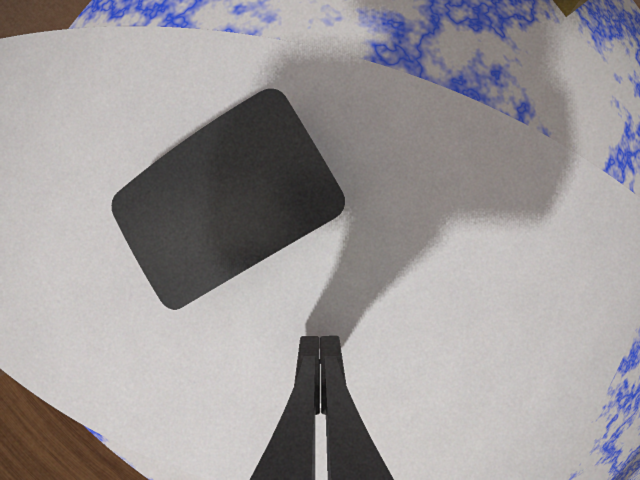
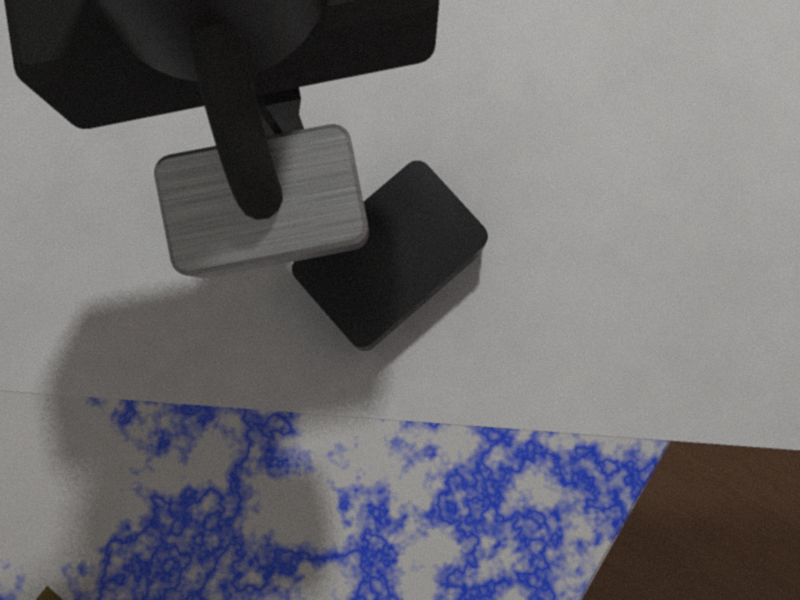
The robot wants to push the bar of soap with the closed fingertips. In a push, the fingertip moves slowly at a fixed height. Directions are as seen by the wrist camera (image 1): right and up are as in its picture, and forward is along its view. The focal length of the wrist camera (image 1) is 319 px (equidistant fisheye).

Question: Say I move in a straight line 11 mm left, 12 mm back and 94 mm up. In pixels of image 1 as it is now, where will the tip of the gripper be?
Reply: (292, 131)

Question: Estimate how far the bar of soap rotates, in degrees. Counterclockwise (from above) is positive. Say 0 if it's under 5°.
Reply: 44

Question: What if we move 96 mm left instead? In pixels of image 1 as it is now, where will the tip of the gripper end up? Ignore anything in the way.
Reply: (132, 336)

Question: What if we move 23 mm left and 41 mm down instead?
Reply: (273, 423)
